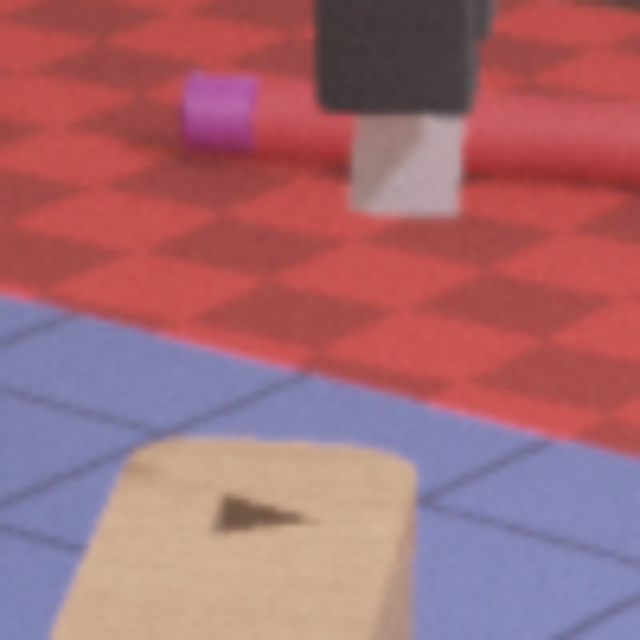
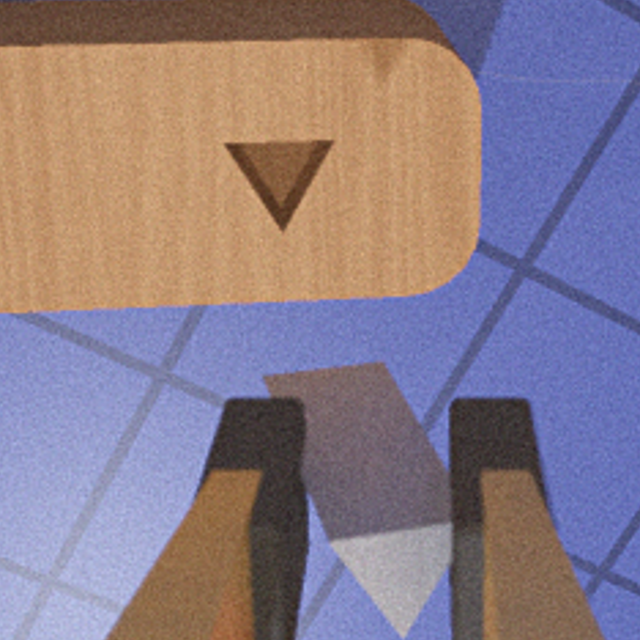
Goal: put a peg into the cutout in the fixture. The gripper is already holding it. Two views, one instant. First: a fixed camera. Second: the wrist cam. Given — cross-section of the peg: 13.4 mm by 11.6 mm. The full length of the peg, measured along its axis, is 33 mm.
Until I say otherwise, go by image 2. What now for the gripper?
Tilt the peg's back end 9° to the left and 3° nearer to the camera, pivoting on its tip. Move the peg 2.4 mm to the left and 15.1 mm nearer to the camera. Then guide it straight in.
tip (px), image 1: (388, 207)
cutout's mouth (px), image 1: (250, 516)
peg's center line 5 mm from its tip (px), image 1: (391, 163)
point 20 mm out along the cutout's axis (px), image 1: (252, 350)
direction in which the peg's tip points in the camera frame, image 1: [-0.08, 0.94, 0.32]
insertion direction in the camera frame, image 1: [-0.03, 0.88, 0.47]
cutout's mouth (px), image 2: (280, 173)
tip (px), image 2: (323, 400)
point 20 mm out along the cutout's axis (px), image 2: (284, 222)
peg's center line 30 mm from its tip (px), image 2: (395, 551)
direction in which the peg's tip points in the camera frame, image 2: [-0.28, -0.40, 0.87]
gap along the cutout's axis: 36.6 mm
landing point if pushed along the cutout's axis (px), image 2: (309, 280)
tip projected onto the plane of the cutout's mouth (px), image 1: (381, 513)
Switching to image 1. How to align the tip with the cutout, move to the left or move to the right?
left
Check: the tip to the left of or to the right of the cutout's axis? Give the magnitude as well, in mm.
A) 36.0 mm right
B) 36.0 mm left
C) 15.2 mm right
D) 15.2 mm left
C
